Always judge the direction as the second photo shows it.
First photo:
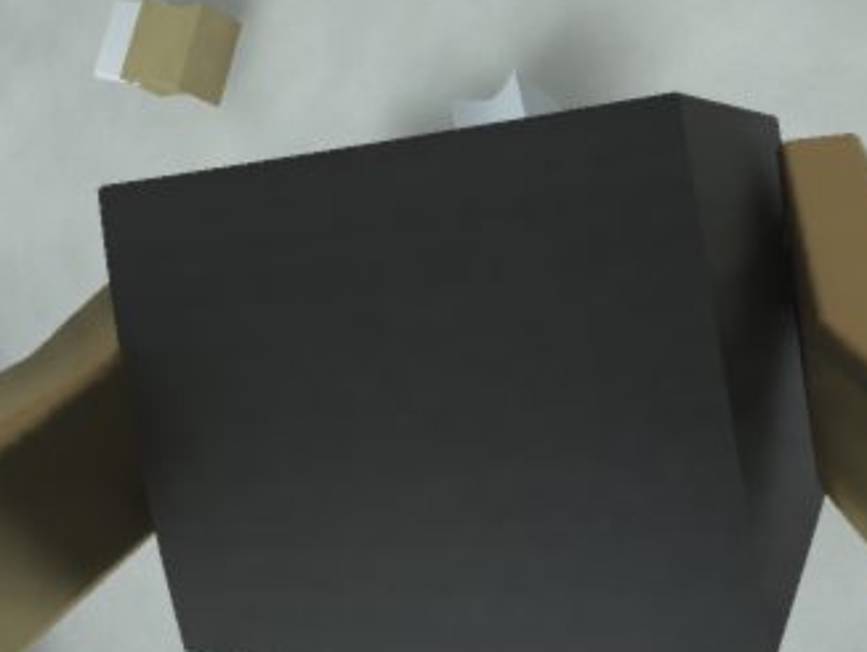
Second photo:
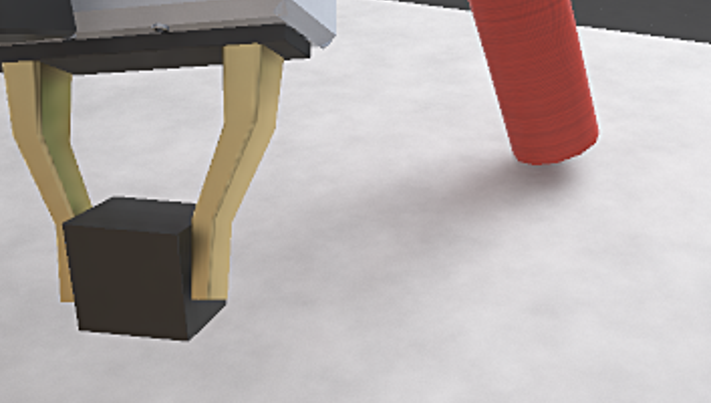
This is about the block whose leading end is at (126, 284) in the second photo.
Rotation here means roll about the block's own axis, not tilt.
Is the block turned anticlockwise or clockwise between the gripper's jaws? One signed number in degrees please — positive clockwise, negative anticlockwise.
8
